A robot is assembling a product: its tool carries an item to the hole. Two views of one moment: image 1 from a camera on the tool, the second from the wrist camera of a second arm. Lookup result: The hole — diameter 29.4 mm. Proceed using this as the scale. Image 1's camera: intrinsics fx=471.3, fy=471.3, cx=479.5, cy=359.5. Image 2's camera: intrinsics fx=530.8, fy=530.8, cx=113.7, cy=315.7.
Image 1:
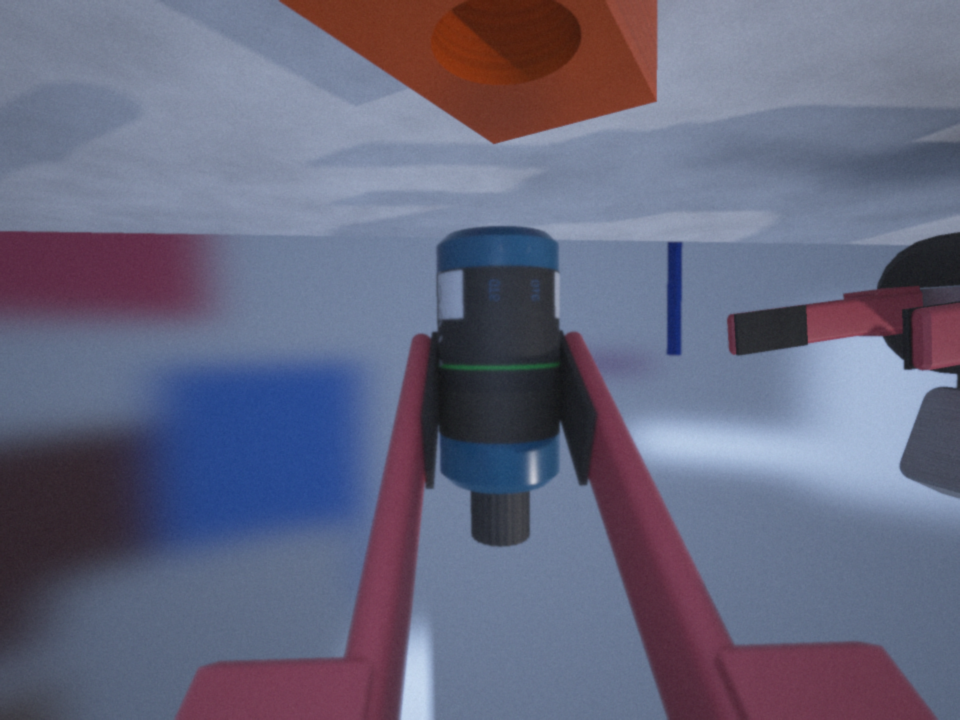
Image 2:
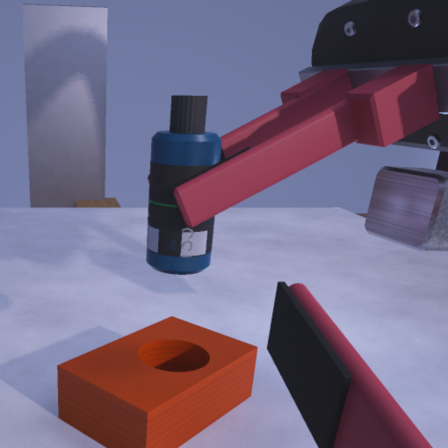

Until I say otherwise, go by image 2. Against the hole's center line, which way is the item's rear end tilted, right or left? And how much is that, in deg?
0°

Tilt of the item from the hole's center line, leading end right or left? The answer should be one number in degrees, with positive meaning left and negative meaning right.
0

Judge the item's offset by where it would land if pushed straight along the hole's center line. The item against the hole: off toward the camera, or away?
away

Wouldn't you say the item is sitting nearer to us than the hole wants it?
No
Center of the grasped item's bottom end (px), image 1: (497, 237)
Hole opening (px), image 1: (505, 45)
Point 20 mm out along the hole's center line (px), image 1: (506, 149)
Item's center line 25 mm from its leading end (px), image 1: (498, 361)
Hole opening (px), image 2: (173, 354)
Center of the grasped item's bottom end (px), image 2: (177, 266)
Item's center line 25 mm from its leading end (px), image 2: (182, 201)
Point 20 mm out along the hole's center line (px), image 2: (177, 309)
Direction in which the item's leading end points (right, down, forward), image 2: [-0.02, 0.92, 0.39]
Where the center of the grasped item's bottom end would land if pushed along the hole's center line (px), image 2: (171, 352)
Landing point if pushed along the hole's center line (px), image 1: (495, 46)
